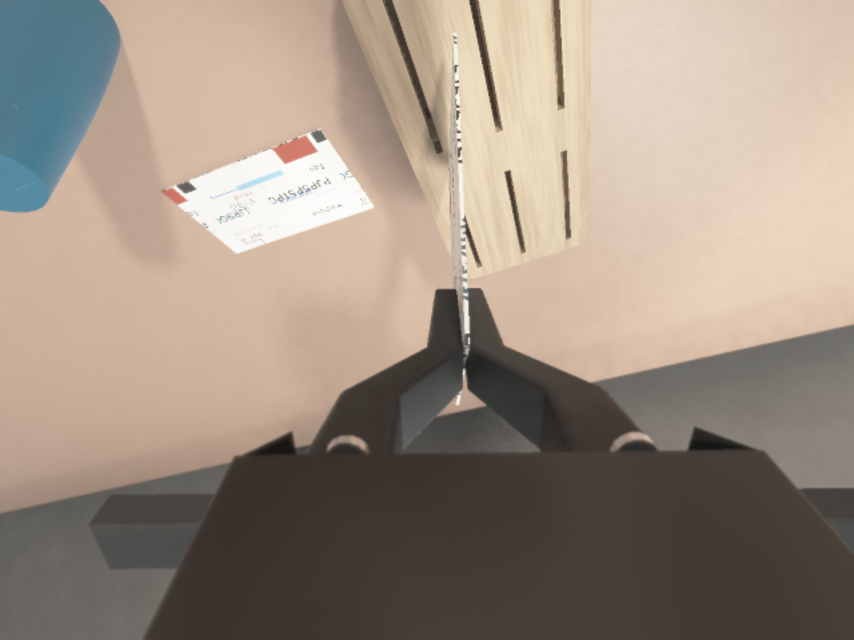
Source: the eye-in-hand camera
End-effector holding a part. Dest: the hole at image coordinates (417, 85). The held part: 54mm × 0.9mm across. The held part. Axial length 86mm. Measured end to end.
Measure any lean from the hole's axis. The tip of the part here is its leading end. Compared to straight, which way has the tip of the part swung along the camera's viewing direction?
Toward the camera
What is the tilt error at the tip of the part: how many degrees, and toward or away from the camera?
6° toward the camera
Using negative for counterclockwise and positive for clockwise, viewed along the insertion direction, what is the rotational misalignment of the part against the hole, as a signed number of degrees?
+14°
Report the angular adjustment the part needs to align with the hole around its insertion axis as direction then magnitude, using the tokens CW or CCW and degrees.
CCW 14
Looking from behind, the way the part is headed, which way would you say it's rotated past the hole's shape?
Clockwise.
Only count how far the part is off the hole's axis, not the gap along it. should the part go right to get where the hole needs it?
no
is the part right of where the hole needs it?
yes
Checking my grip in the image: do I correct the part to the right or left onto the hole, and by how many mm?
Left, 8 mm
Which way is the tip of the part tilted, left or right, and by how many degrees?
Right, 12 degrees
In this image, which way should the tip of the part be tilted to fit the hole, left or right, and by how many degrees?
Left, 12 degrees
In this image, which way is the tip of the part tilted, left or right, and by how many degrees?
Right, 12 degrees
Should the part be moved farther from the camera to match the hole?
No
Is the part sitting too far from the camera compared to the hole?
Yes
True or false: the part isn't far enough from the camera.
False
